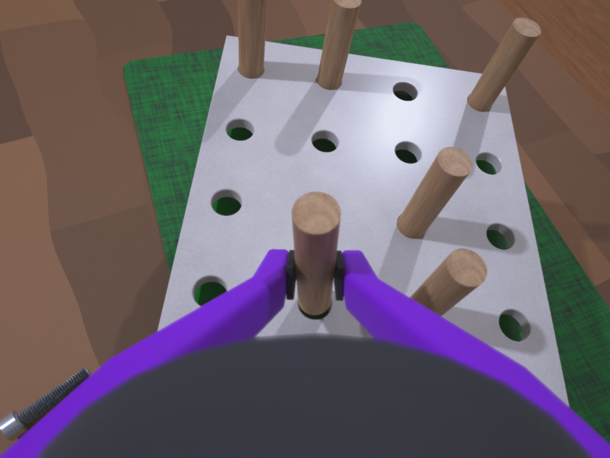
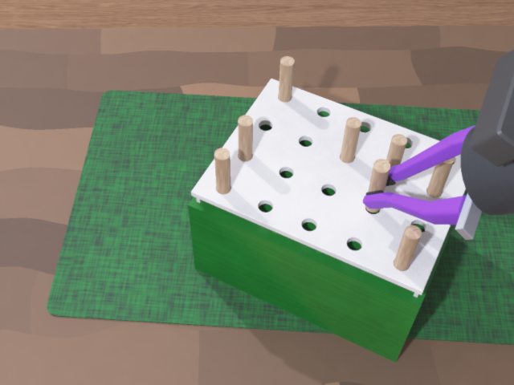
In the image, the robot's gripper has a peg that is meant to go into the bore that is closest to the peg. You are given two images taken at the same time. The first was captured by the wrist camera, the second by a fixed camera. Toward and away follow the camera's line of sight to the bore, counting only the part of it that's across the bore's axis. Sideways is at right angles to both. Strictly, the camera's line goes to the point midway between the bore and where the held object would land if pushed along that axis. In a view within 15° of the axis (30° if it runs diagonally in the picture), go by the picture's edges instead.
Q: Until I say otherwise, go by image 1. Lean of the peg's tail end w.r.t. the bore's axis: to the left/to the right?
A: left
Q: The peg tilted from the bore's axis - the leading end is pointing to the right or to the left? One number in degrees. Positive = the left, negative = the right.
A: -7
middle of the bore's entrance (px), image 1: [315, 303]
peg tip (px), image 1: [314, 299]
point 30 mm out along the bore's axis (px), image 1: [329, 269]
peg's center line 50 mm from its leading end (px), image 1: [315, 229]
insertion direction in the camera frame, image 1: [-0.12, 0.48, 0.87]
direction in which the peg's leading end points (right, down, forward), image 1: [0.01, 0.48, 0.88]
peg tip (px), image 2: [372, 205]
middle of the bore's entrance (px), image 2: [373, 207]
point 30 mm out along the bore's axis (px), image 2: [379, 184]
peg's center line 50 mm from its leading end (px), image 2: [380, 172]
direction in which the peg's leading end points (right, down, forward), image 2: [0.04, 0.49, 0.87]
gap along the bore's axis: 3.0 mm
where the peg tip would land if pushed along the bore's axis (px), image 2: [372, 208]
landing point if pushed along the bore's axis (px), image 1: [313, 301]
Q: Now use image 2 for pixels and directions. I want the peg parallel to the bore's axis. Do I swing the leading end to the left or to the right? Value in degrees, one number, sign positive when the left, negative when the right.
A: 1
